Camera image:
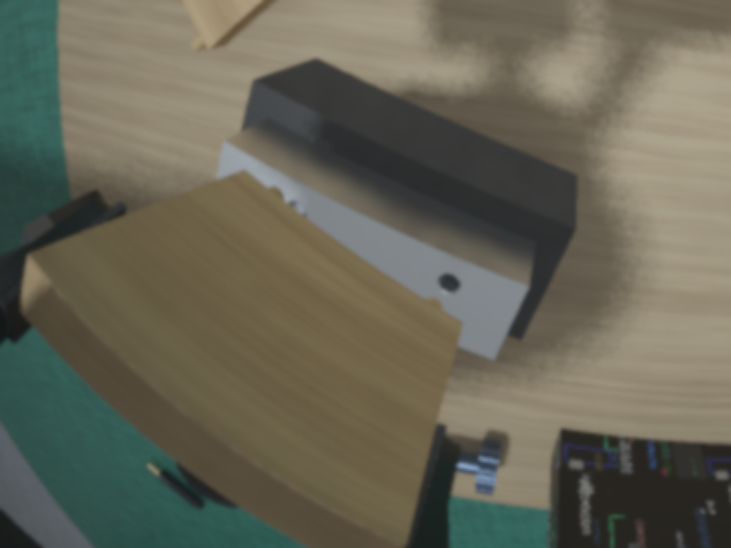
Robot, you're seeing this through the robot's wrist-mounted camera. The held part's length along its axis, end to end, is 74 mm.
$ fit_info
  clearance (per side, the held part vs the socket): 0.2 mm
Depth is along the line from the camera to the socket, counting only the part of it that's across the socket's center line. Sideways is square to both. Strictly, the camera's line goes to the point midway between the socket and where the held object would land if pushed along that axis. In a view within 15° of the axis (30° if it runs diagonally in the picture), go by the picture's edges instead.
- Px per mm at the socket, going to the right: 3.9
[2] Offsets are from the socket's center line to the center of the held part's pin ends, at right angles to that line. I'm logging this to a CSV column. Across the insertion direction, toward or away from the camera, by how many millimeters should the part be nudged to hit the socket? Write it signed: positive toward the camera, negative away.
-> -6.0
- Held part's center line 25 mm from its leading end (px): (312, 294)
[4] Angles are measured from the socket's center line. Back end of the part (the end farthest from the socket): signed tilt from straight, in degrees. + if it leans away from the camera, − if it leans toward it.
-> -9°
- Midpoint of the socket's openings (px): (370, 248)
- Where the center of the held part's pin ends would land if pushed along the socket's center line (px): (372, 226)
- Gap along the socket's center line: 14.7 mm
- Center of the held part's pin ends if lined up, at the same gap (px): (349, 276)
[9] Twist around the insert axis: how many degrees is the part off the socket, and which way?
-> 10°, clockwise
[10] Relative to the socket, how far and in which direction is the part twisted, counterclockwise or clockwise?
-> It's twisted 10° clockwise.
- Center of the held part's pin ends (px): (351, 252)
